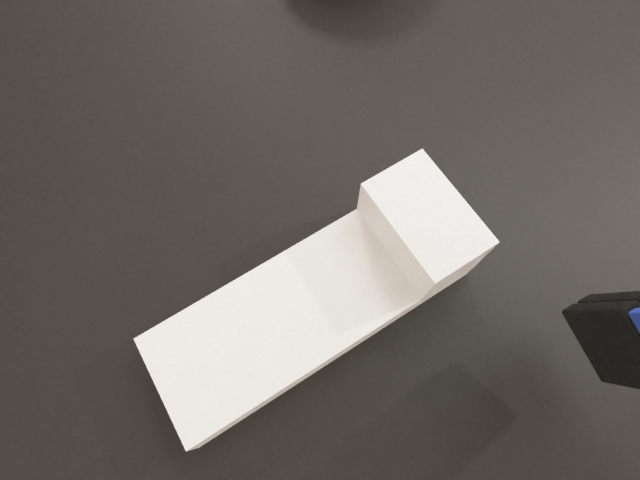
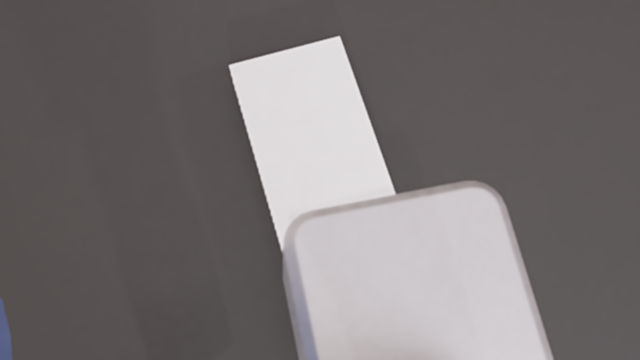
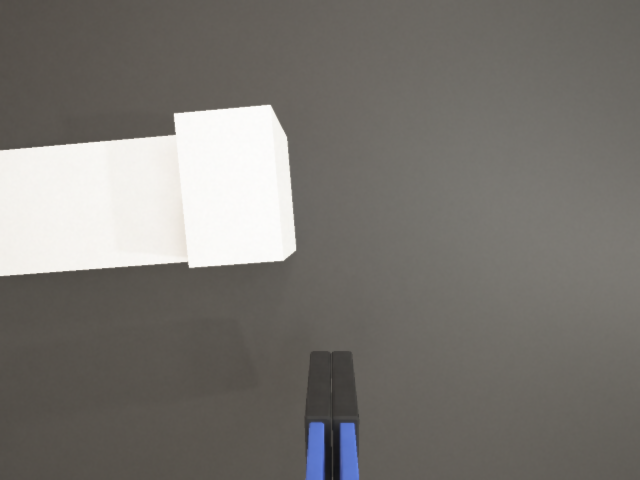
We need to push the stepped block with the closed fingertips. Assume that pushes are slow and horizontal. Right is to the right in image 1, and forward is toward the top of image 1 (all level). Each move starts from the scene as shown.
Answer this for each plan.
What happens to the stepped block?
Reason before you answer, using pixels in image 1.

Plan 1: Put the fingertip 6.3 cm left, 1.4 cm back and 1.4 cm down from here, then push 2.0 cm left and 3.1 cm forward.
Center of mass: (335, 287)
Path: (401, 382) to (344, 296)
Looking along the push, its line passes 0.1 cm right of the center of mass.
That leaves almost no lever to turn it.
Answer: It slides along with almost no turn.

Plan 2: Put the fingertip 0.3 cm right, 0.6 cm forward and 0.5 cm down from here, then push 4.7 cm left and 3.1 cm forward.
Center of mass: (335, 287)
Path: (590, 321) to (446, 238)
Looking along the push, its line passes 3.7 cm right of the center of mass.
Pushing on the right turns it counterclockwise.
Answer: It slides, and turns counterclockwise by about 20° (seen from above).

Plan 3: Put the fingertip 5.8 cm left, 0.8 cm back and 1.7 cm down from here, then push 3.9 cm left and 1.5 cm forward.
Center of mass: (335, 287)
Path: (414, 365) to (308, 325)
Looking along the push, its line passes 1.7 cm left of the center of mass.
Pushing on the left turns it clockwise.
Answer: It slides, and turns clockwise by about 15° (seen from above).

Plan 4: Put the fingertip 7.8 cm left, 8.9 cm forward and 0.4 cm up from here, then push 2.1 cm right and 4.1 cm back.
Center of mass: (335, 287)
Path: (354, 110) to (414, 203)
Looking along the push, its line passes 3.8 cm left of the center of mass.
Pushing on the left turns it clockwise.
Answer: It slides, and turns clockwise by about 20° (seen from above).

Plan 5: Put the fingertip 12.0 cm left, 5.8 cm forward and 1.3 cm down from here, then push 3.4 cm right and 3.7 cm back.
Center of mass: (335, 287)
Path: (251, 199) to (337, 287)
The line of the push goes through the center of mass.
That leaves almost no lever to turn it.
Answer: It slides along with almost no turn.
